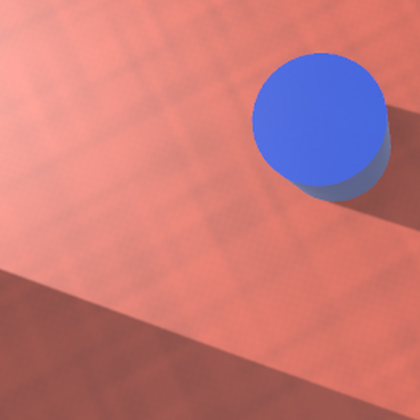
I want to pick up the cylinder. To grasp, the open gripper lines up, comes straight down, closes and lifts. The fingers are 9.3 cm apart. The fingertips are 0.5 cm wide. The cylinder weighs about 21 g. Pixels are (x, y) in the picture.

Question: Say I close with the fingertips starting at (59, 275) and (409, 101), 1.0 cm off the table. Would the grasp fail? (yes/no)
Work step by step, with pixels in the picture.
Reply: Way in: clear.
The fingers overlap it by 2.8 cm from their tips.
Width at the pads: 2.7 cm
Once gripped, the pads press on it head-on.
Weight: about 21 g
Center of mass: (328, 133), 0.1 cm horizontally from the middle of where it's gripped
The pads can hold that.
Answer: no
